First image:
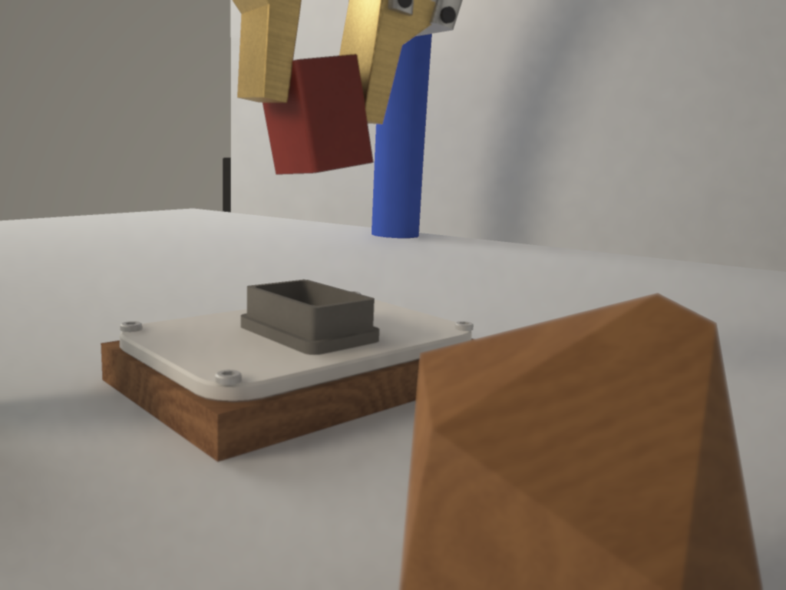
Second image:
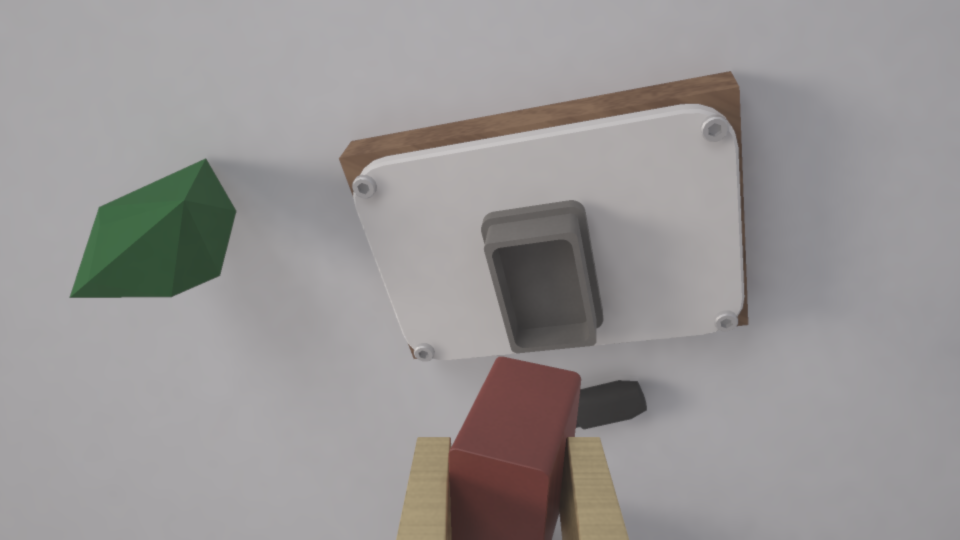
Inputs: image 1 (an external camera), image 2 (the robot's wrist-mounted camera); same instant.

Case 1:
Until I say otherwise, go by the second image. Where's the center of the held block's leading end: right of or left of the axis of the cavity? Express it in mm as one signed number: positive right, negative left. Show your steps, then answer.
Leading end at (534, 419), cavity at (542, 296)
Gap along the axis ≈ 38.8 mm
Pushed straight in, it lands at (543, 315)
Its miss has a component of 2.9 px right
Scale that way ≈ 3.71 px/mm
Offset = 2.9 / 3.71 = 0.8 mm
Answer: +0.8

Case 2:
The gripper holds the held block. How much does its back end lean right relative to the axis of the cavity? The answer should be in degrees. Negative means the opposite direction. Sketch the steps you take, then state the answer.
Leading end at (534, 419)
20 mm back along its center line: (509, 483)
If it were straight, that would be at (527, 490)
The difference has a component of 18.7 px left
At about 4.94 px/mm, that's 18.7 / 4.94 = 3.8 mm
Its back end leans asin(3.8 / 20) = 11° that way, so its leading end points right
Answer: -11

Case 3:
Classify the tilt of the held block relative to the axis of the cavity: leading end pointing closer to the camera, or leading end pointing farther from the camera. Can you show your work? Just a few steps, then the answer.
Leading end at (534, 419)
20 mm back along its center line: (509, 483)
If it were straight, that would be at (527, 490)
The difference has a component of 3.7 px closer to the camera
At about 3.22 px/mm, that's 3.7 / 3.22 = 1.1 mm
Its back end leans asin(1.1 / 20) = 3° that way, so its leading end points farther from the camera
Answer: farther

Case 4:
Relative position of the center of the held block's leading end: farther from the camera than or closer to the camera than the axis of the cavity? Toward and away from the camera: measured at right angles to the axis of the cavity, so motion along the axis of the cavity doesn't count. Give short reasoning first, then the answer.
The second image: leading end at (534, 419), cavity at (542, 296)
The first image: leading end at (322, 169), cavity at (309, 292)
Let g be the gap along the axis, d the offset away from the second image's camera, and s the offset to the right in the second image
s ≈ 0.8 mm
In the second image it looks 27.8 mm out along the axis: 0.58 g + 0.81 d = 27.8
In the first image it looks 36.8 mm out along the axis: 0.98 g - 0.19 d + 0.08 s = 36.8
Solving: g = 38.8 mm, d = 6.6 mm
Answer: farther

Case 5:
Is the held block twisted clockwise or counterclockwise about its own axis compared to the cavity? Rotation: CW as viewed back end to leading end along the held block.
clockwise

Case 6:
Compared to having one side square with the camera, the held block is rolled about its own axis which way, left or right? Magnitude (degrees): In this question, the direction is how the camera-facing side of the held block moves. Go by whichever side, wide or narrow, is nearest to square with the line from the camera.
left, 12 degrees

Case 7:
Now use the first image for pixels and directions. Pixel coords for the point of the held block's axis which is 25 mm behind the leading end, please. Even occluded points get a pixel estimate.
(307, 81)

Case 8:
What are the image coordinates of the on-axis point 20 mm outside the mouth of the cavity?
(310, 229)

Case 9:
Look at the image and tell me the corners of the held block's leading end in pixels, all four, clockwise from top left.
(274, 174), (329, 165), (376, 162), (314, 173)

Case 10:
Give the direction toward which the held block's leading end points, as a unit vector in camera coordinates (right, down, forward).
[0.15, 0.96, 0.24]

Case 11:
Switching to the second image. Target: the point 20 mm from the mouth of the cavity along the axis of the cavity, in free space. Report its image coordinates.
(537, 344)

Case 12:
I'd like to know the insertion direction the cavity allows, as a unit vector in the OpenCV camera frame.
[0.13, -0.56, 0.82]

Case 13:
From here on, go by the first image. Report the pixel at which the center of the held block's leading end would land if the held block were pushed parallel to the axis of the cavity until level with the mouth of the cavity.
(319, 296)
